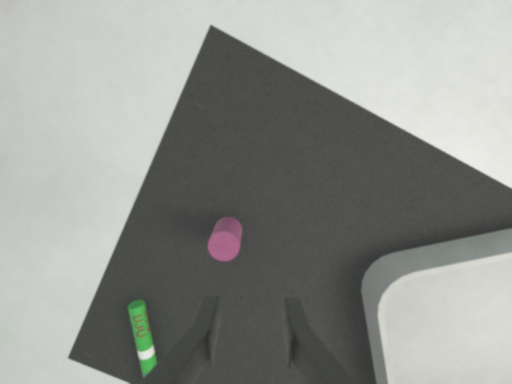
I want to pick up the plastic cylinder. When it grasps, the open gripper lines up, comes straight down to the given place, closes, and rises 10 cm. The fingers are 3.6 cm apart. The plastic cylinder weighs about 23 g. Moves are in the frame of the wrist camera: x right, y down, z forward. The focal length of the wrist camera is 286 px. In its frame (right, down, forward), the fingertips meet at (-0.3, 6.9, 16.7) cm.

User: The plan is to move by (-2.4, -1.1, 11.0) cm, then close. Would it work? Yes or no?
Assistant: No

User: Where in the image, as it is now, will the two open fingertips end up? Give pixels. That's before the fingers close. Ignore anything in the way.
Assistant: (210, 250) and (247, 251)

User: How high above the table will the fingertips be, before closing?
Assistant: 1.6 cm
